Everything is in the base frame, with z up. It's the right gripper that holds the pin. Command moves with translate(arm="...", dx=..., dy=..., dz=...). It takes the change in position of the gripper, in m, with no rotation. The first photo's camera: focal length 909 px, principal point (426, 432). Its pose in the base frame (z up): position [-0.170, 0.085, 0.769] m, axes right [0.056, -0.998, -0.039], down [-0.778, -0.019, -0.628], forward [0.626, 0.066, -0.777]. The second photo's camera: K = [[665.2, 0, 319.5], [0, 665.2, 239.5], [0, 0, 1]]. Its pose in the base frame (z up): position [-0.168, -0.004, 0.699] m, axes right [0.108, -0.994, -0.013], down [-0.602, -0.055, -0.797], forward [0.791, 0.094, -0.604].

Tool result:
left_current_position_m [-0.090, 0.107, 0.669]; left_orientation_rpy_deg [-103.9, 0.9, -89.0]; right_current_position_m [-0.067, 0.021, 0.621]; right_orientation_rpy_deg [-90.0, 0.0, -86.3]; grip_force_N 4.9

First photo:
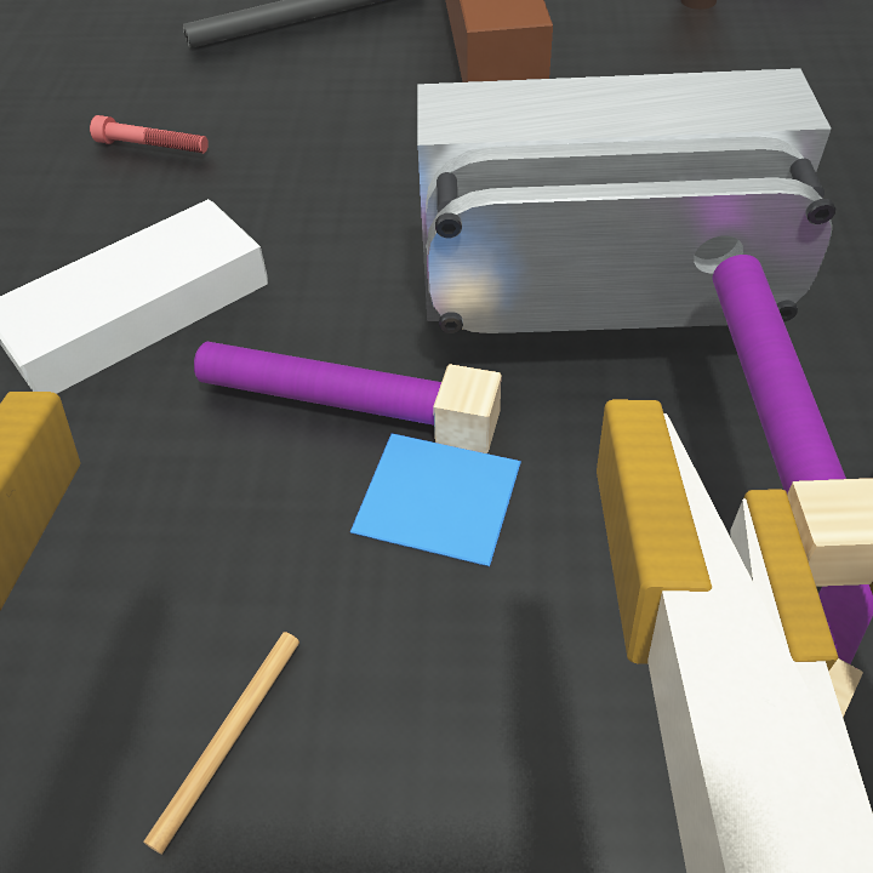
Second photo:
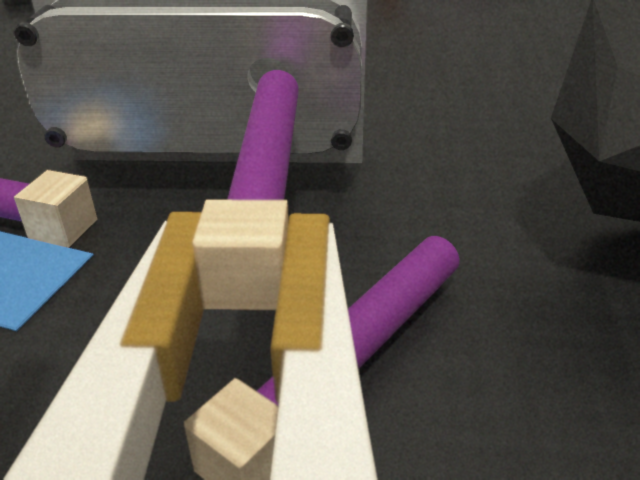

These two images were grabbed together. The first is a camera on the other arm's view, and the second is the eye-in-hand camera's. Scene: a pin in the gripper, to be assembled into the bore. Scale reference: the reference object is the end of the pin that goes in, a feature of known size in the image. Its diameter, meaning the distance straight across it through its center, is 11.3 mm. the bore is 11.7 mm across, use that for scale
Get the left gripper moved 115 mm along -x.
translate(arm="left", dx=-0.115, dy=0.000, dz=0.000)
